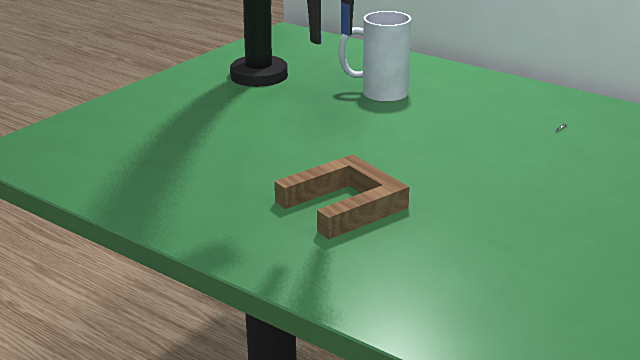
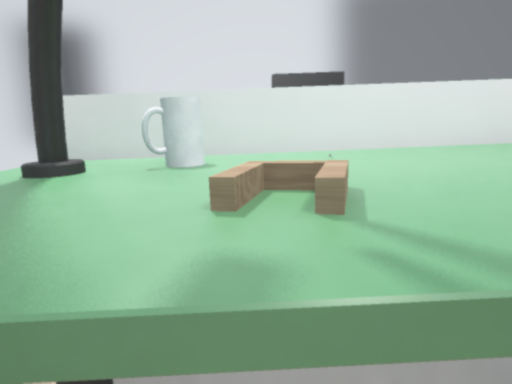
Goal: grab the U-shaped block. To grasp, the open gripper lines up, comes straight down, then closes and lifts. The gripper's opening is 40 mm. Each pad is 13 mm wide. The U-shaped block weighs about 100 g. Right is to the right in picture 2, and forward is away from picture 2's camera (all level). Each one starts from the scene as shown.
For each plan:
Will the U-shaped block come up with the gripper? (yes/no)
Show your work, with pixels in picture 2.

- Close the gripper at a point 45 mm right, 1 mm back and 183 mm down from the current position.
Open fingertips: [296, 190] and [299, 182]
Their height above the table: 6 mm
Way in: a finger hits the U-shaped block at [293, 162].
Answer: no

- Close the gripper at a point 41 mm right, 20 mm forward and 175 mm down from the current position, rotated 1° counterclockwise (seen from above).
Open fingertips: [290, 178] and [292, 172]
Their height above the table: 14 mm
Way in: clear.
The fingers overlap it by 14 mm from their tips.
Width at the pads: 22 mm
Once gripped, the pads press on it about 5° from head-on.
Weight: about 100 g
Center of mass: [289, 180], 38 mm horizontally from the middle of where it's gripped
The pads can hold that.
Answer: yes

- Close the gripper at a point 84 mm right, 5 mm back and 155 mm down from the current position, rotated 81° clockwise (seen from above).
Open fingertips: [318, 158] and [360, 156]
Their height above the table: 33 mm
Way in: clear.
Between the pads: nothing. They close 5 mm short of it.
Answer: no

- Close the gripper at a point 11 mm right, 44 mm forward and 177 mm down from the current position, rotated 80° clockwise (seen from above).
Open fingertips: [243, 176] and [280, 174]
Their height above the table: 11 mm
Way in: clear.
The fingers overlap it by 17 mm from their tips.
They meet a corner or a slope.
That's too steep for friction to hold.
Answer: no

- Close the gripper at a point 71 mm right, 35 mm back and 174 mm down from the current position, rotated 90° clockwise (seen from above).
Open fingertips: [308, 182] and [354, 181]
Their height above the table: 15 mm
Way in: clear.
The fingers overlap it by 13 mm from their tips.
Width at the pads: 22 mm
Once gripped, the pads press on it head-on.
Weight: about 100 g
Center of mass: [289, 180], 42 mm horizontally from the middle of where it's gripped
The pads can hold that.
Answer: yes
